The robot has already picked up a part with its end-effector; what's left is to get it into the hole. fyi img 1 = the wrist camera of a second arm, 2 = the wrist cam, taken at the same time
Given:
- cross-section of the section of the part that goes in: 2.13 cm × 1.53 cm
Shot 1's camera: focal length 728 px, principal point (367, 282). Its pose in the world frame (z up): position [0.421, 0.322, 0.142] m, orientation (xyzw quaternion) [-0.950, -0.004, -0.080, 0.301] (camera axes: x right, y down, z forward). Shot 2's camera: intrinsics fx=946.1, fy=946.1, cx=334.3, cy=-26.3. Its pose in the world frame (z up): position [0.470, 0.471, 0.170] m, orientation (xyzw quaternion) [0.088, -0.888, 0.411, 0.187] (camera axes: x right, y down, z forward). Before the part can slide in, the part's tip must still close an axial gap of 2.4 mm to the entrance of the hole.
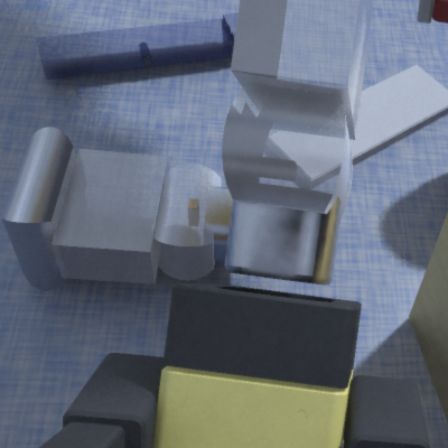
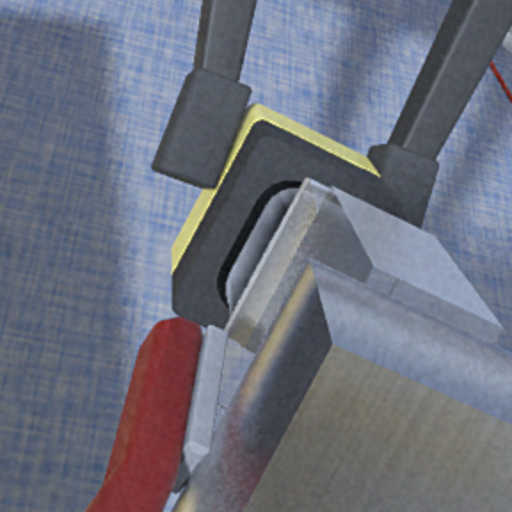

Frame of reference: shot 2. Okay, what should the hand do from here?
It's lined up and straight, so guide it straight in.
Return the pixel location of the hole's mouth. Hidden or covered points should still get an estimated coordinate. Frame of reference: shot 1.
(279, 294)
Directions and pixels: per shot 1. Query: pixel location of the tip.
(280, 278)
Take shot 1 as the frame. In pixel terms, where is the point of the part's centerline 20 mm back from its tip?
(297, 151)
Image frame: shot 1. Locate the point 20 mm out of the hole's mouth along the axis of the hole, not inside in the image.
(295, 167)
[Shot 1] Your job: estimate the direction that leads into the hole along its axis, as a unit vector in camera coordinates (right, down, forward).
[-0.13, 0.99, 0.00]
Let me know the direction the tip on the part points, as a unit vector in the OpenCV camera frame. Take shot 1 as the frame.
[-0.13, 0.99, 0.00]
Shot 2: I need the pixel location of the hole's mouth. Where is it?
(287, 255)
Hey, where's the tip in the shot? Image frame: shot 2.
(291, 257)
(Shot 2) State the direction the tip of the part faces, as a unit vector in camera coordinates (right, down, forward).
[-0.17, -0.09, 0.98]
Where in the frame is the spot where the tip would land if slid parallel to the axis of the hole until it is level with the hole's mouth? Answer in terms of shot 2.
(289, 251)
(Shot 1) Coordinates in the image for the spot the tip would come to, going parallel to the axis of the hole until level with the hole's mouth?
(278, 294)
